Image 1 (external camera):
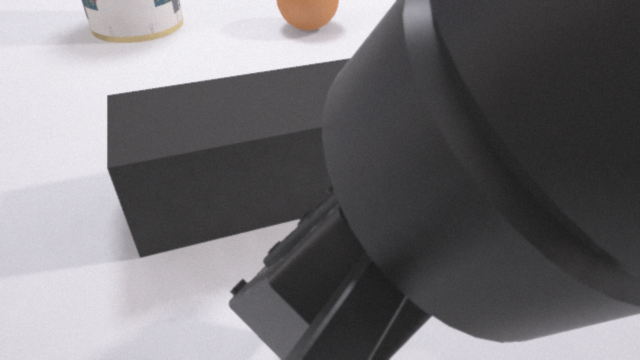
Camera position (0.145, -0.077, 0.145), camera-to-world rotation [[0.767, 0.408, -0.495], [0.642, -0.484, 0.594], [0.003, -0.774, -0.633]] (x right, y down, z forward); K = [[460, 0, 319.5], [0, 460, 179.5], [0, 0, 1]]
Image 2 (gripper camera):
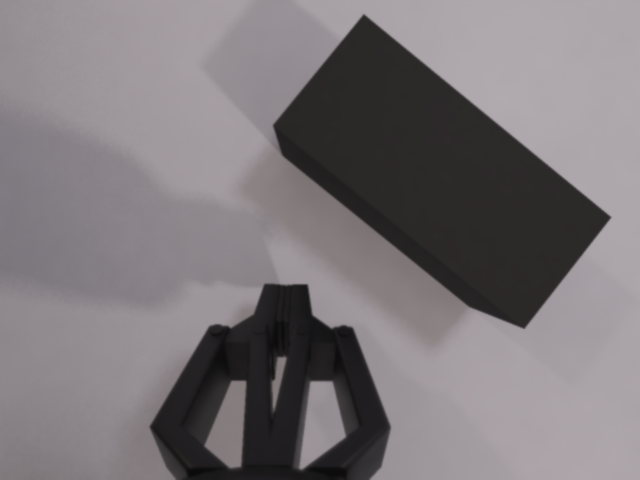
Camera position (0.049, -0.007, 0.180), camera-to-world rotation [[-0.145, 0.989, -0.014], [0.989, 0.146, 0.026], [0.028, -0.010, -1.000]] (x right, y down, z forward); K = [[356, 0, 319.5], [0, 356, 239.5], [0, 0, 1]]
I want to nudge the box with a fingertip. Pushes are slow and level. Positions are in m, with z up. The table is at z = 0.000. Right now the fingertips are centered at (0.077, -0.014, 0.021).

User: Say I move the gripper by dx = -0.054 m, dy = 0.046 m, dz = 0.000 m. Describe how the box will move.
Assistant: It slides along with almost no turn.
